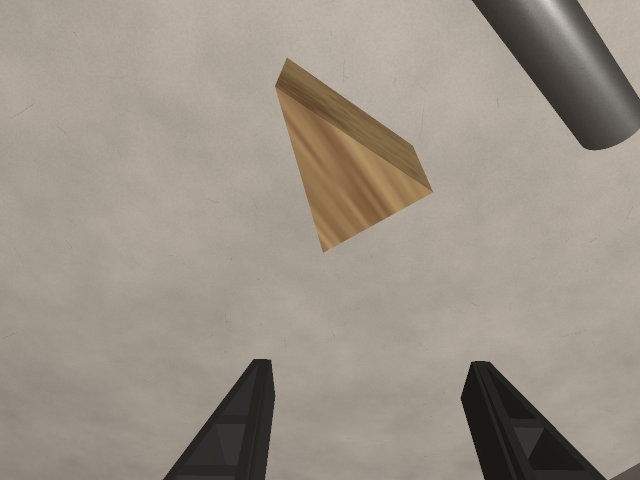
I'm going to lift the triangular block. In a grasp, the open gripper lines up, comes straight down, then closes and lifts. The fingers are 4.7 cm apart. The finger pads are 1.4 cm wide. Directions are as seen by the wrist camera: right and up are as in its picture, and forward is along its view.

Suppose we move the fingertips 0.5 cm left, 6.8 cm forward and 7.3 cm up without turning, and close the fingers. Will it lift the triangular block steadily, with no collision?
No
